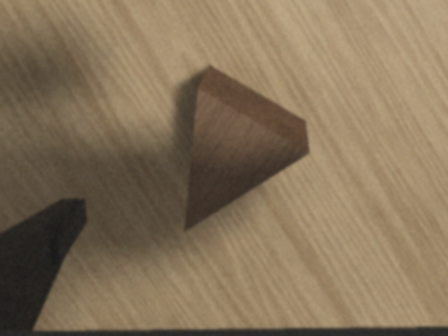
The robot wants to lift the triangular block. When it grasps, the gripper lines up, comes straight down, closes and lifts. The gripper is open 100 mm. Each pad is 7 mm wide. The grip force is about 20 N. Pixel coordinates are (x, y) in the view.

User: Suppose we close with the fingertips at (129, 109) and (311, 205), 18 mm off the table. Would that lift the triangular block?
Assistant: Yes
